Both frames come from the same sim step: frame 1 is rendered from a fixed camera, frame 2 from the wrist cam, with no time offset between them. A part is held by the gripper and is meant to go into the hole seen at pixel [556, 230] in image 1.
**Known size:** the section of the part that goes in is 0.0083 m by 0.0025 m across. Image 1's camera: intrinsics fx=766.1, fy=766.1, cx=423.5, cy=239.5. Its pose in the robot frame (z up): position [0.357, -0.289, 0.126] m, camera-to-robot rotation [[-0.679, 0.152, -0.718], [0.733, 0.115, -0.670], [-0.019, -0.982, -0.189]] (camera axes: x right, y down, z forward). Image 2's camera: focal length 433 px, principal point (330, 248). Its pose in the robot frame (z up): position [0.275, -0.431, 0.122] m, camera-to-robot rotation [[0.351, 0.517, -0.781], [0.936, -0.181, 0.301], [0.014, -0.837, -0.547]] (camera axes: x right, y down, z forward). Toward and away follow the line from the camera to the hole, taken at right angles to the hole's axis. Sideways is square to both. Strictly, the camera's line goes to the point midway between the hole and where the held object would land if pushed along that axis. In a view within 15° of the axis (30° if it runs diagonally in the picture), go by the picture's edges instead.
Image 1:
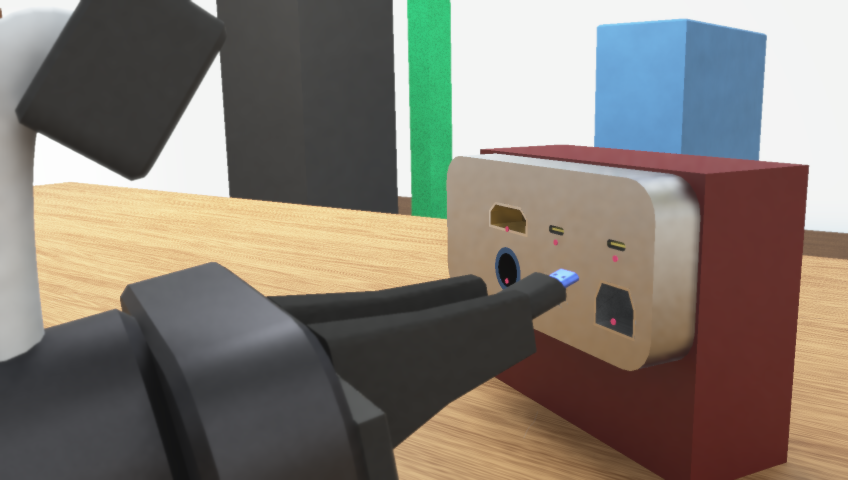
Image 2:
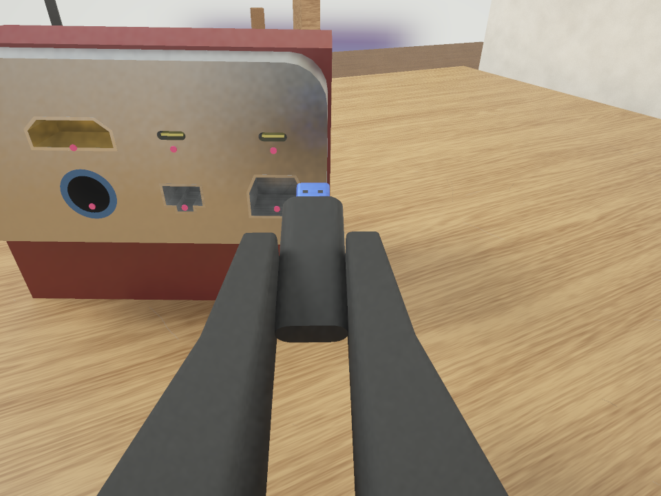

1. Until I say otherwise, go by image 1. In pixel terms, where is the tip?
(569, 274)

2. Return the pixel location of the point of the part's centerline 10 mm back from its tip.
(541, 290)

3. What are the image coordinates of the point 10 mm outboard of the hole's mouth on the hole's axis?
(531, 233)

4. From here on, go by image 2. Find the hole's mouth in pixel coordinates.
(171, 135)

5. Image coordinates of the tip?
(313, 185)

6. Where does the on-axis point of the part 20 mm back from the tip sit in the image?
(312, 248)

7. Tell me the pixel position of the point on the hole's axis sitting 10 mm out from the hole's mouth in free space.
(160, 147)

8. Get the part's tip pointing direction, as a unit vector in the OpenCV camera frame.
[-0.02, -0.79, 0.61]

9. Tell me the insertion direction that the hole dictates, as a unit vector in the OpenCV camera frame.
[0.00, -0.55, 0.84]

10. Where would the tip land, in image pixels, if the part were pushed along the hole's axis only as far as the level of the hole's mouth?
(316, 147)

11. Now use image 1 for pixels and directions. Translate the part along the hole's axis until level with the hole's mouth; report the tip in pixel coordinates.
(645, 263)

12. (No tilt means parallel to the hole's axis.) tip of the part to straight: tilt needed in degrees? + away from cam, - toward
+4°

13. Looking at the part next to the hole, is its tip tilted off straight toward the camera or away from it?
Its tip is tilted off toward the camera.

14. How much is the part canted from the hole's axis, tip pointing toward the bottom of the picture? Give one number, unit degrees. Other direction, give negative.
-19

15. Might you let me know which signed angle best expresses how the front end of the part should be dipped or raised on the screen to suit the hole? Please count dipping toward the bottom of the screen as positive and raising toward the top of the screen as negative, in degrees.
+19°

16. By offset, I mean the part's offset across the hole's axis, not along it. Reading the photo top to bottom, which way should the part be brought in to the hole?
Toward the top

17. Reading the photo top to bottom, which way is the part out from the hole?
Toward the bottom

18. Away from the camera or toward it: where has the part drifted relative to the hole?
Toward it

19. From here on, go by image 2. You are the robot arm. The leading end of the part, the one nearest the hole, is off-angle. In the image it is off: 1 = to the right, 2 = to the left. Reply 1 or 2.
2
